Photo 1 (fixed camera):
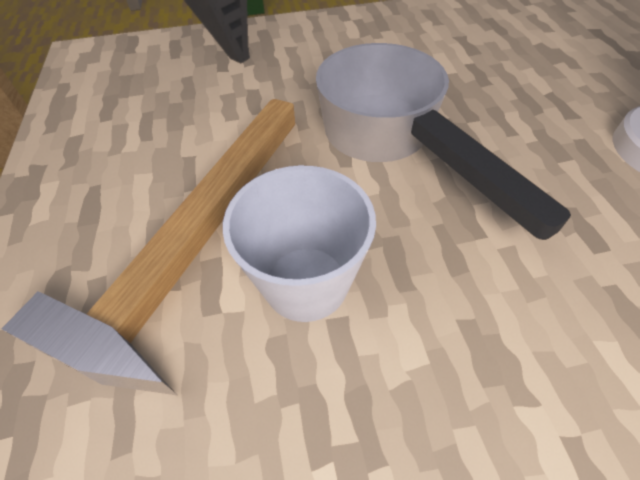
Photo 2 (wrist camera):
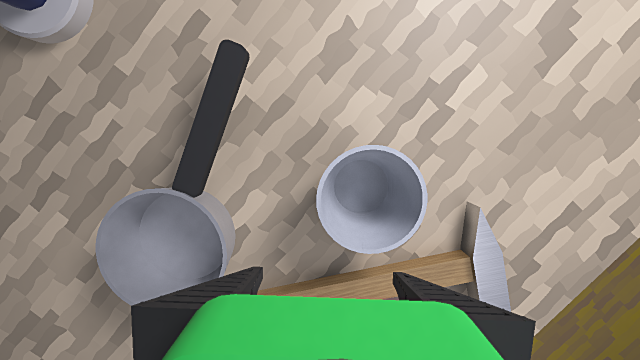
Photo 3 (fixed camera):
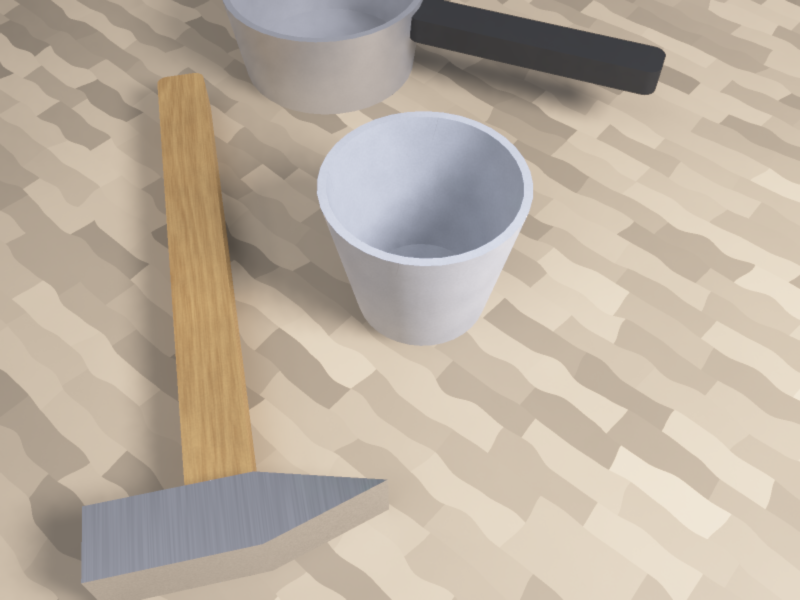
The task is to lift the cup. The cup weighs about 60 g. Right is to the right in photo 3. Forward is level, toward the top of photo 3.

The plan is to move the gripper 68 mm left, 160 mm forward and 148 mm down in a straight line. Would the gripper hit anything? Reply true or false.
true
